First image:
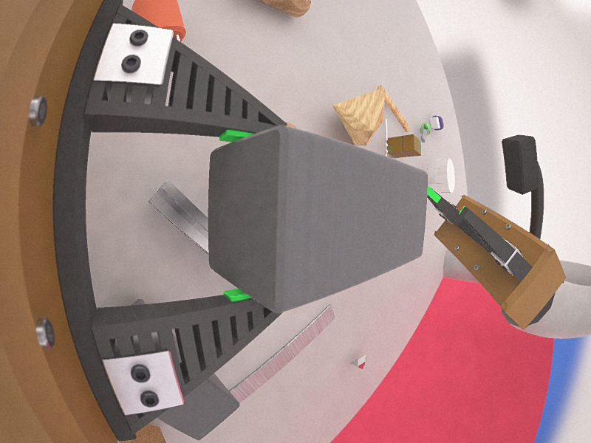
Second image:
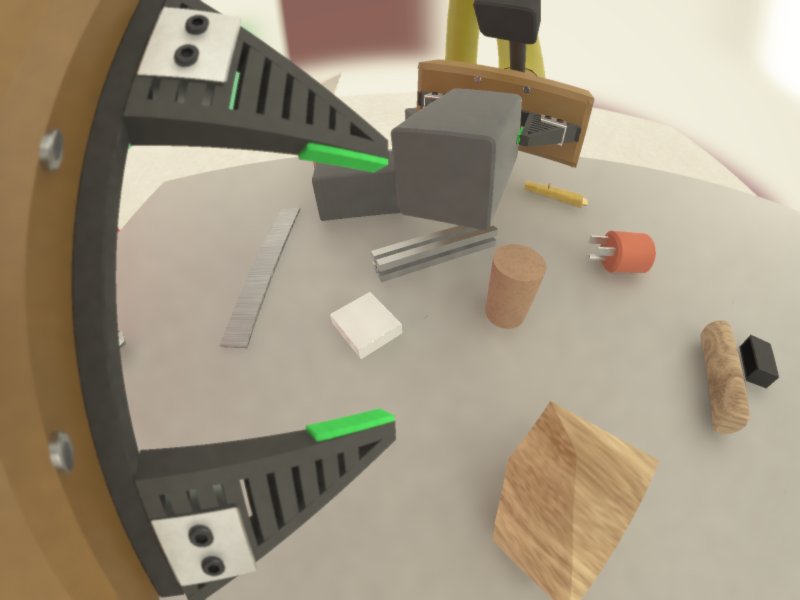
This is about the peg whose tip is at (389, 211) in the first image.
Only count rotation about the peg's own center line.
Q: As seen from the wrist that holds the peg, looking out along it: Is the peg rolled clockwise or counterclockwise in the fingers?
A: Clockwise
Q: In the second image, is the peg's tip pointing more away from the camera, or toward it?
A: Toward
